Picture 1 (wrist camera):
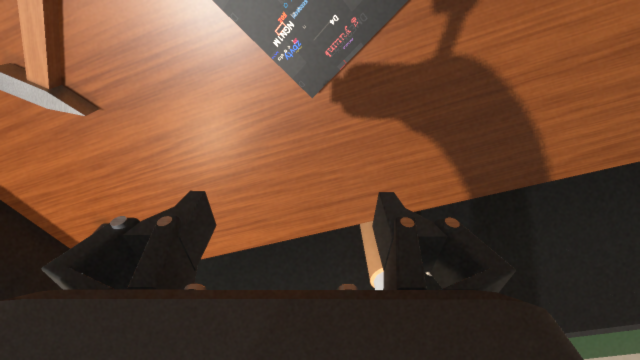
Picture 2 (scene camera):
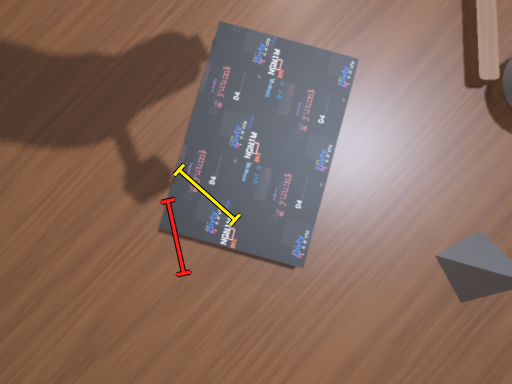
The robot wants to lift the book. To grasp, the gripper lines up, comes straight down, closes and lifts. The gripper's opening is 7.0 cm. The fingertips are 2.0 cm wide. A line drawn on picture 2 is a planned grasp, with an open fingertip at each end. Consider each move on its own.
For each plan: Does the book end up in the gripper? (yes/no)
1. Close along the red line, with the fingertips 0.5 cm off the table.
no
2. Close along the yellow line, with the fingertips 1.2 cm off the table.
no
